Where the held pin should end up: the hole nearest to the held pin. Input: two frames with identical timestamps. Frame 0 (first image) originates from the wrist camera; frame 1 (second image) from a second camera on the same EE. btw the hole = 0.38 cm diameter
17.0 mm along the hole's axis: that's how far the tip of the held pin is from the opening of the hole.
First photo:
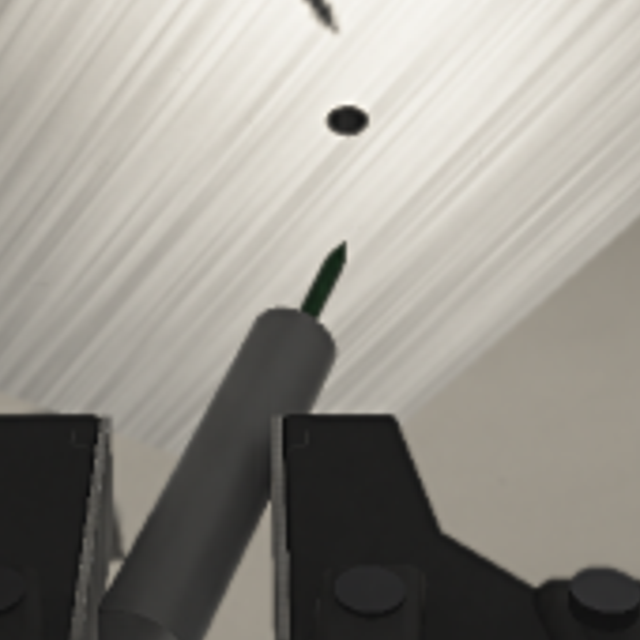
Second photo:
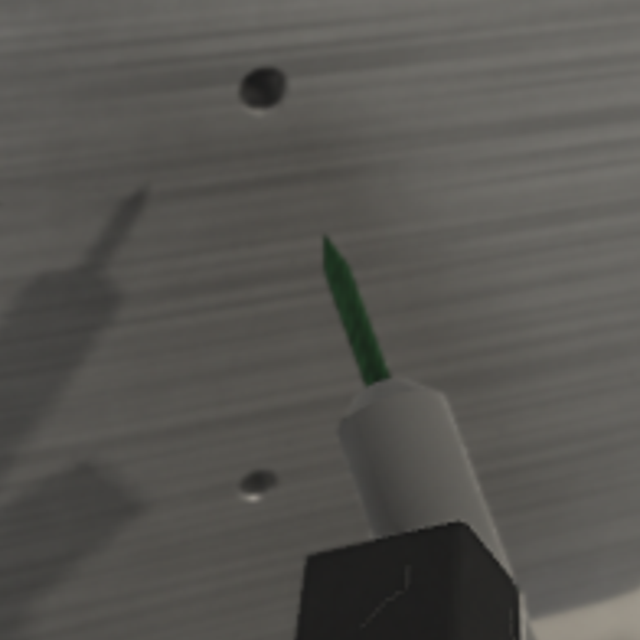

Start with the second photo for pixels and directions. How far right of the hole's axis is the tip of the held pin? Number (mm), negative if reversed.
-0.8

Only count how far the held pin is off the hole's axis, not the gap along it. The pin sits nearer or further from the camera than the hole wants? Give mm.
Further, 0.7 mm.

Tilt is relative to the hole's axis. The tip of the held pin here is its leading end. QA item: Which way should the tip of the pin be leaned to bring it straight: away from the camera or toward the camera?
The tip should be leaned 20° away from the camera.

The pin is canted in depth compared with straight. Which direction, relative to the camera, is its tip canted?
Toward the camera
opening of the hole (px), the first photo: [347, 121]
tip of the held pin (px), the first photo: [345, 241]
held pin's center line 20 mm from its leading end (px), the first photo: [272, 384]
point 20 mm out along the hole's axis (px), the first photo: [351, 272]
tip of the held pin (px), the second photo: [324, 236]
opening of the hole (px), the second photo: [264, 91]
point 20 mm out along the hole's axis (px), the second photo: [344, 251]
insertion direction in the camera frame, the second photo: [-0.38, -0.70, 0.61]
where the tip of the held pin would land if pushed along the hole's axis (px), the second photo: [258, 102]
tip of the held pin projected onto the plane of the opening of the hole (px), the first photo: [342, 114]
